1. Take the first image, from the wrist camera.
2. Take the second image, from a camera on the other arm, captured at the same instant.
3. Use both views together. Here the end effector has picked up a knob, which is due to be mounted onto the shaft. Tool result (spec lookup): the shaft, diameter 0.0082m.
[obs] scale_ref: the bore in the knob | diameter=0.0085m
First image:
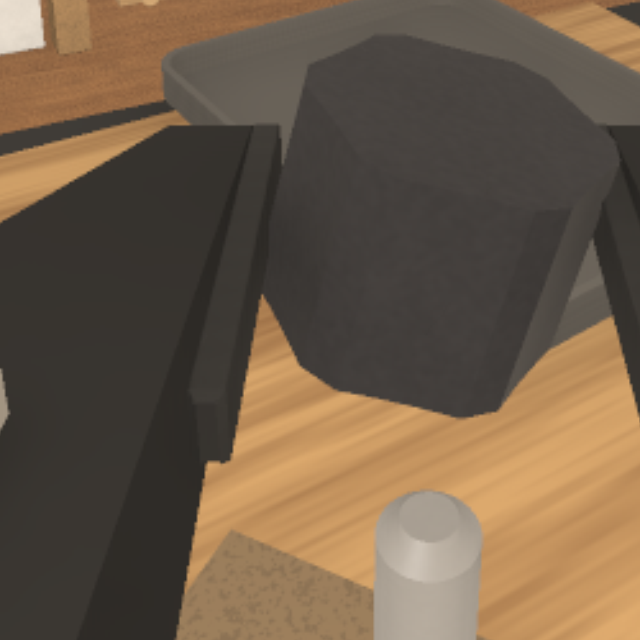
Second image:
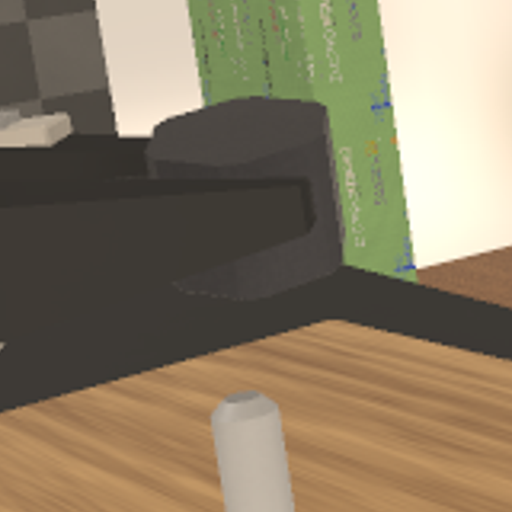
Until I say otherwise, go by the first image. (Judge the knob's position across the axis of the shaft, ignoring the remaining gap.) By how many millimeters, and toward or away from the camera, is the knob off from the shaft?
4.3 mm away from the camera.
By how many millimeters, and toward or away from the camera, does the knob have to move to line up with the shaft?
4.3 mm toward the camera.
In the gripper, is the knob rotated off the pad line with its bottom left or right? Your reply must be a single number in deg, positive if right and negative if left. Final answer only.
-15
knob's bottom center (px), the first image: [402, 305]
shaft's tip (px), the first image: [429, 516]
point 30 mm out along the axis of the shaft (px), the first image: [442, 176]
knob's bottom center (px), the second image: [259, 259]
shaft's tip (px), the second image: [242, 396]
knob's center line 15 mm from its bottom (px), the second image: [240, 143]
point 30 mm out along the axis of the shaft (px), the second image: [202, 151]
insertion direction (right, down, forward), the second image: [0.13, 0.97, 0.18]
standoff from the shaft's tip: 15.9 mm
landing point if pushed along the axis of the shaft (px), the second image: [279, 386]
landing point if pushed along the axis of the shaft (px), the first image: [398, 469]
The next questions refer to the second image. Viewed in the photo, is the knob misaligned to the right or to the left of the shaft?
Right
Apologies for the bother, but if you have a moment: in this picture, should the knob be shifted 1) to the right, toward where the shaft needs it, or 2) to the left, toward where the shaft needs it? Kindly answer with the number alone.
2
